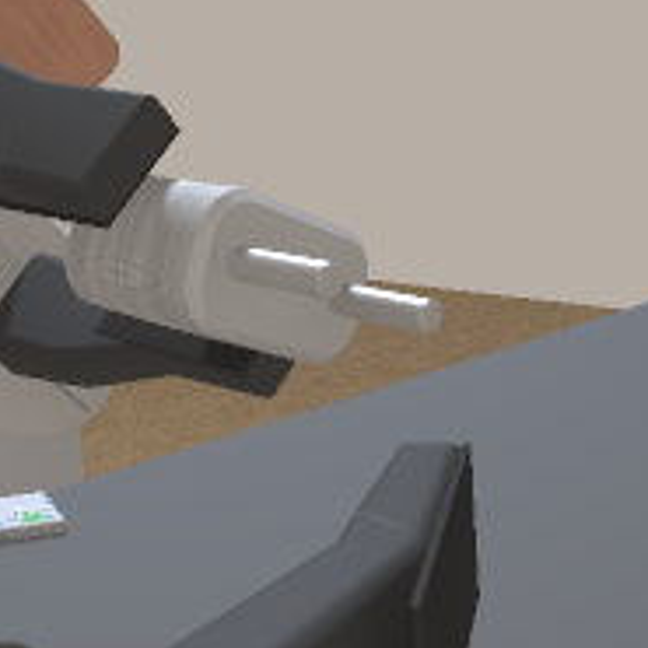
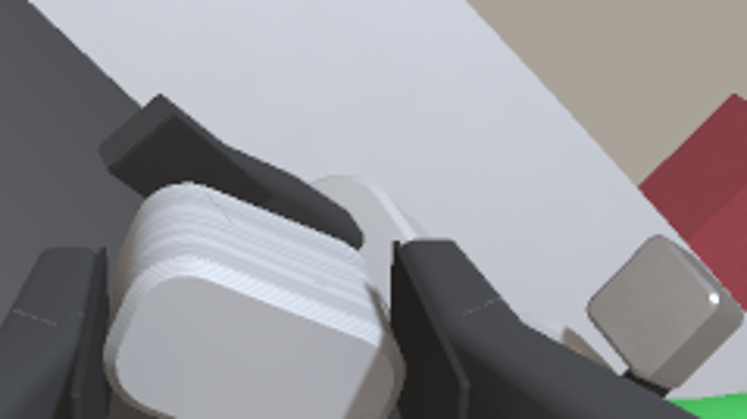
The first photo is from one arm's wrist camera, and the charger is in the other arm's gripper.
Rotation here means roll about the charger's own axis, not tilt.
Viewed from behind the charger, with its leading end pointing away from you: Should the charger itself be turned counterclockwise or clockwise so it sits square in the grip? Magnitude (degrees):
24° counterclockwise
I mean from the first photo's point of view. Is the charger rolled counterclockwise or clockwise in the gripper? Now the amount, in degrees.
24° counterclockwise
